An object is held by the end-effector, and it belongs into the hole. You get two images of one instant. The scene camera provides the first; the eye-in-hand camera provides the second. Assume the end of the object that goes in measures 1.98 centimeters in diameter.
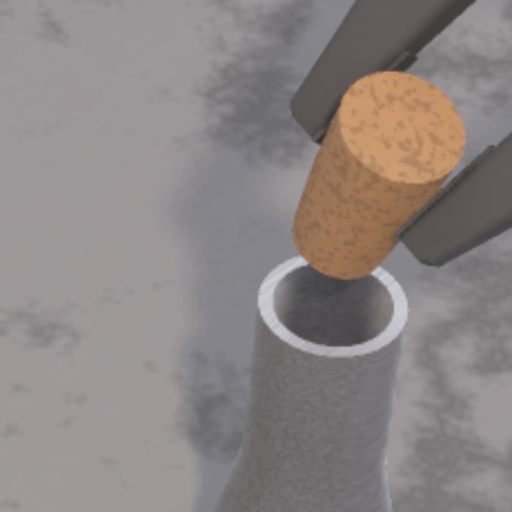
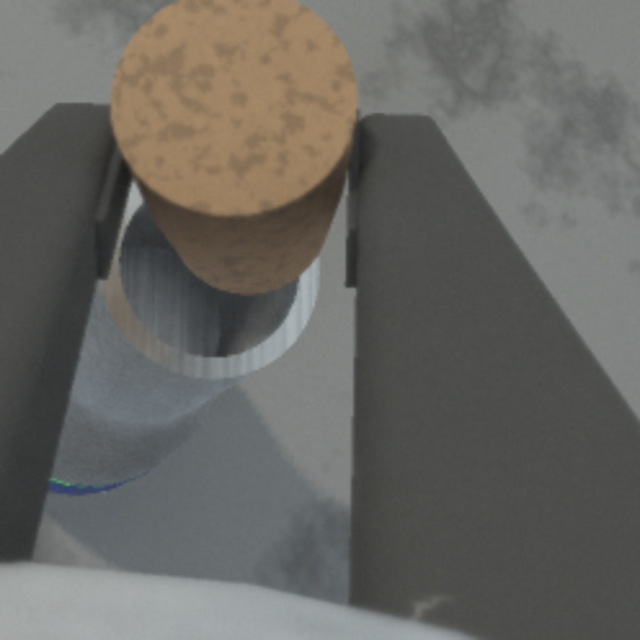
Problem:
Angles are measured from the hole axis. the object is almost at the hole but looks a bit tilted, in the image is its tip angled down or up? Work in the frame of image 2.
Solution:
its tip is angled down.

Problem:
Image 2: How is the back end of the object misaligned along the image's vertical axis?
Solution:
Tilted up

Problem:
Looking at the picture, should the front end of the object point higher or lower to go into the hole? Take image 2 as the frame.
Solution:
higher

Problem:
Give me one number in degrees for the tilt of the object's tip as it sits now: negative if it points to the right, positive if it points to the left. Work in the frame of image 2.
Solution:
-18°

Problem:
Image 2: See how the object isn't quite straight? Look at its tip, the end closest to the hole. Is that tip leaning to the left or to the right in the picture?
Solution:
Right

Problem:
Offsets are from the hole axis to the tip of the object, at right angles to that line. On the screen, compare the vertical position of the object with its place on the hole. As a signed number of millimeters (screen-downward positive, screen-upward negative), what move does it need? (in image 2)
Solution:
+1.2 mm
